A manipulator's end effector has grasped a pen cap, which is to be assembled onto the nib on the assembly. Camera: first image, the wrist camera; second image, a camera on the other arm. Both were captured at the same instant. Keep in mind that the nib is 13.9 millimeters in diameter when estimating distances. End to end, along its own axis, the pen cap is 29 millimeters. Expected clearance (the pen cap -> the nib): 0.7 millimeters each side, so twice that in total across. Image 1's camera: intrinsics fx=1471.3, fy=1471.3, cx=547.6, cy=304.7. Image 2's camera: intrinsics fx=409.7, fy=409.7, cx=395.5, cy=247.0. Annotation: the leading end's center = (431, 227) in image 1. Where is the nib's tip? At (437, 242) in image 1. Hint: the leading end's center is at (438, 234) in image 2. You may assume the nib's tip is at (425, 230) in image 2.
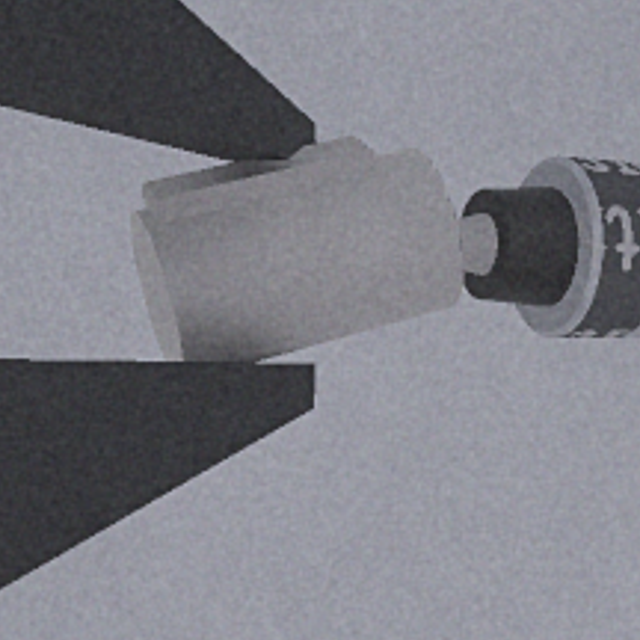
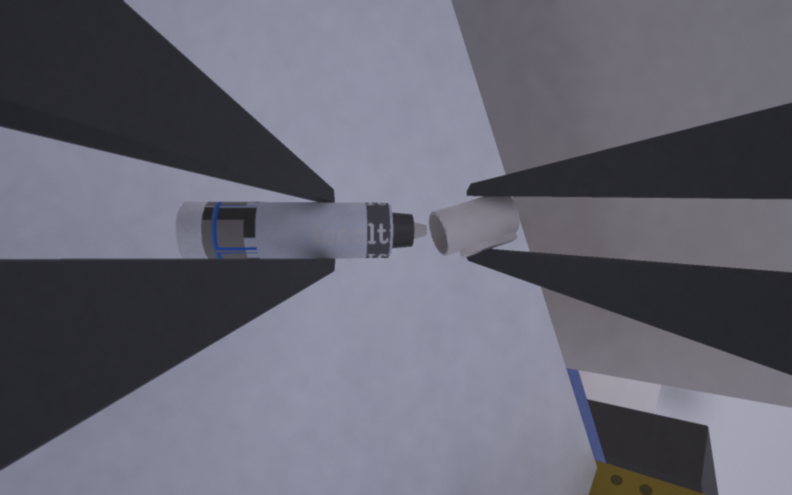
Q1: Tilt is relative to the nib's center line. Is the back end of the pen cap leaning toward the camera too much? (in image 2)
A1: No

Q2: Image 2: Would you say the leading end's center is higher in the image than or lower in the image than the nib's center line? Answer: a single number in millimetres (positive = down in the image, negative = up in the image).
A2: 1.5

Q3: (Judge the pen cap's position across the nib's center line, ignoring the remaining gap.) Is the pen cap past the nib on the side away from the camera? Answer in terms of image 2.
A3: No

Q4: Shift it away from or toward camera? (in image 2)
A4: Away

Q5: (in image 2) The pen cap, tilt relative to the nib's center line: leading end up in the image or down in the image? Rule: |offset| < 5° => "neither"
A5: Down

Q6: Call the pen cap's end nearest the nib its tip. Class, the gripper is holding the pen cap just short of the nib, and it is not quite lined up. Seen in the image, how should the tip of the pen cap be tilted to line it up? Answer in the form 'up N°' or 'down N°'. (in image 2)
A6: up 16°
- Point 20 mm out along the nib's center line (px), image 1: (263, 234)
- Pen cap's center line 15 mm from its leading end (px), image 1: (295, 262)
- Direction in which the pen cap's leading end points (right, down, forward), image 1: [0.89, -0.26, 0.38]
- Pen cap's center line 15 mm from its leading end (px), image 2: (473, 223)
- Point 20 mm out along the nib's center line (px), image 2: (476, 230)
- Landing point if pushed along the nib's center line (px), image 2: (428, 234)
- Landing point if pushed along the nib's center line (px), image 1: (460, 228)
